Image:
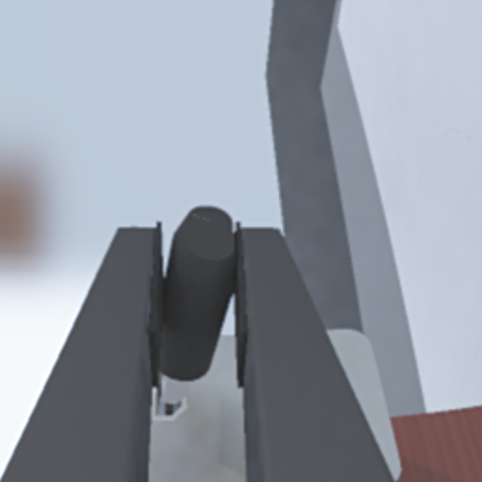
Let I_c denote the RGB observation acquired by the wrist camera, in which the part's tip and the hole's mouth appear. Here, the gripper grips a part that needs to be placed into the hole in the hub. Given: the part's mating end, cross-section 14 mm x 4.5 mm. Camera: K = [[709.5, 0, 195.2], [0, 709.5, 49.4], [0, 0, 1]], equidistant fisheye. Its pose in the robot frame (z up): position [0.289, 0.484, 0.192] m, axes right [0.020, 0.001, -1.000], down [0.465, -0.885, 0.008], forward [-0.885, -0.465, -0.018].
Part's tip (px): (174, 373)
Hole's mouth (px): (168, 386)
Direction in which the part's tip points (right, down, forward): [-0.16, 0.86, 0.48]
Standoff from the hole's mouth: 8 mm
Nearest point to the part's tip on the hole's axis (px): (167, 361)
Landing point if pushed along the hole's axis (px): (175, 397)
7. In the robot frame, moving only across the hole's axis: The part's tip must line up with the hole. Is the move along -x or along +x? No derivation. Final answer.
-x
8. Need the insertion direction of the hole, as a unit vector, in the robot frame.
[0.00, -1.00, 0.00]
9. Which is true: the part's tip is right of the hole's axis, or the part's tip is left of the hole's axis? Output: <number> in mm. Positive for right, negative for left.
1
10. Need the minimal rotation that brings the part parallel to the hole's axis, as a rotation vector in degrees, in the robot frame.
[9, 0, 2]
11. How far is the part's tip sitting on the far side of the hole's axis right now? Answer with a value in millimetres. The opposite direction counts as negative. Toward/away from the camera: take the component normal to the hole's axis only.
-3
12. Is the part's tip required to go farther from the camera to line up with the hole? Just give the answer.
Yes
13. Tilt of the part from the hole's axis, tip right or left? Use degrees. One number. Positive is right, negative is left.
-9
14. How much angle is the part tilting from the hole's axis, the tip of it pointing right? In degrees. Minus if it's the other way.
-9
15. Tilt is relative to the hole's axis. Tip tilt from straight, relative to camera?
2° away from the camera.
